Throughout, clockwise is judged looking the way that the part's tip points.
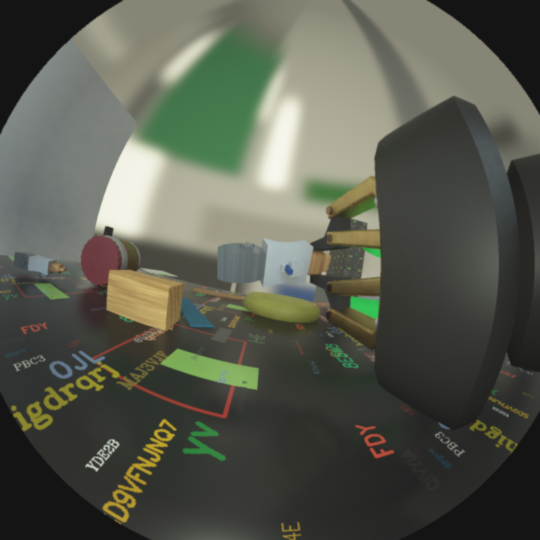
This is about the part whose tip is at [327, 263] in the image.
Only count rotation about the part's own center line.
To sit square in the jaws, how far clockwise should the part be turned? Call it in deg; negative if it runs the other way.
-25
